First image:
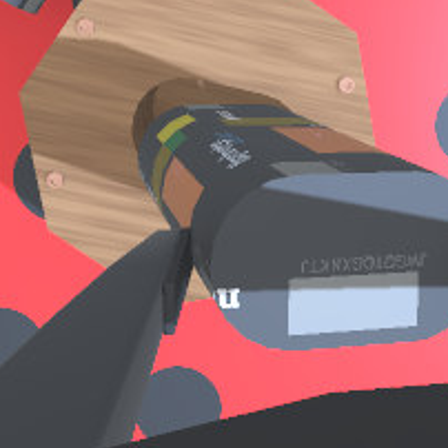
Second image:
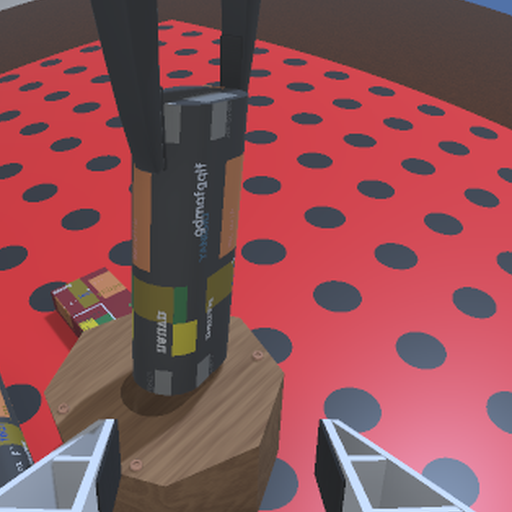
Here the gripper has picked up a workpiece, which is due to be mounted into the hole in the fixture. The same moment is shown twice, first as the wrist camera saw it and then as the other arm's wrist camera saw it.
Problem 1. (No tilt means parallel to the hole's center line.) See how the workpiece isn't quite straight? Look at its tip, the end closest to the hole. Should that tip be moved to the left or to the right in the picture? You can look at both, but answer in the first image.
Right
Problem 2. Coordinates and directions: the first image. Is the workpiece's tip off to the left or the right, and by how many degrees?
The left, 13°
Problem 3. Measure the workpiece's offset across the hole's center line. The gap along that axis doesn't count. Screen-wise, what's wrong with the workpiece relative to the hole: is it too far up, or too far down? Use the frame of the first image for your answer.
It's too far down on the screen.
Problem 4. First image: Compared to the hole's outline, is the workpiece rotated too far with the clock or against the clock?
against
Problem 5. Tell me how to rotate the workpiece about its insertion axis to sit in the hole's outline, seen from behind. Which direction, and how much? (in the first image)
Clockwise, 12 degrees
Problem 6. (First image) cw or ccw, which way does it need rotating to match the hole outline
cw
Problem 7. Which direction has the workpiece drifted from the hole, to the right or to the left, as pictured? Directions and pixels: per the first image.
It has drifted to the right.
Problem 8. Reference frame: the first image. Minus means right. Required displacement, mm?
2.3 mm
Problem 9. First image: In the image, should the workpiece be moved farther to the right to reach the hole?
No
